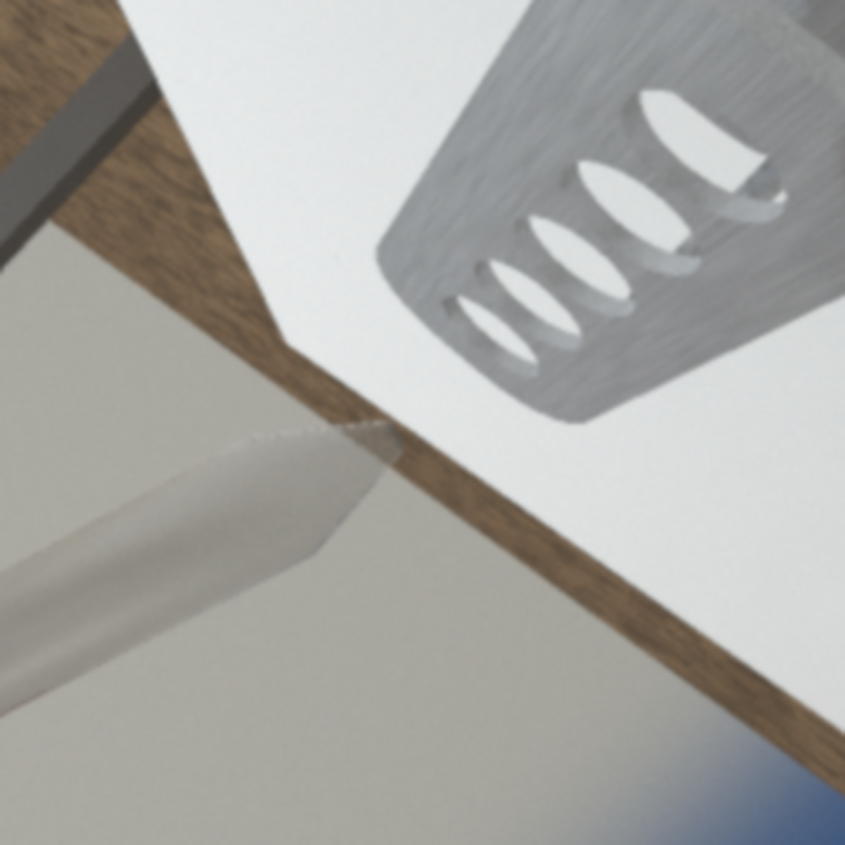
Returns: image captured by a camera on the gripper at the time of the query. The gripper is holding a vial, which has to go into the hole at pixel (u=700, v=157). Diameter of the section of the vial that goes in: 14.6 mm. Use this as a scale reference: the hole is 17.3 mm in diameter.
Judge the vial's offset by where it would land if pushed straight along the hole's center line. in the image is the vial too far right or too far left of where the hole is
too far left

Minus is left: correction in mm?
2 mm

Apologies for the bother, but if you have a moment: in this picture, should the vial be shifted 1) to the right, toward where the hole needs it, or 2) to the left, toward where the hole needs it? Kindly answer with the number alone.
1

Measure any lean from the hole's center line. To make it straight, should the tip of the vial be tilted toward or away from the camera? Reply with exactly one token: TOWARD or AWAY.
AWAY

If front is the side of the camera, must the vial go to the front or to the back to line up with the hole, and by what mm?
To the front, 15 mm.

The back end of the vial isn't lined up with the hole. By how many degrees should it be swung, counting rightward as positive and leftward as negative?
+18°
